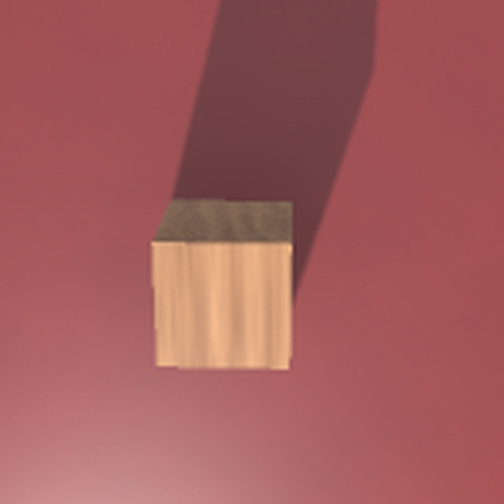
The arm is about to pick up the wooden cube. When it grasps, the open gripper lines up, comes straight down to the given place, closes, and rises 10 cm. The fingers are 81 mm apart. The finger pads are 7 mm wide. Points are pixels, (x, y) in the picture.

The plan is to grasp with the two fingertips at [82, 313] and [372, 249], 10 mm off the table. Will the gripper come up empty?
No
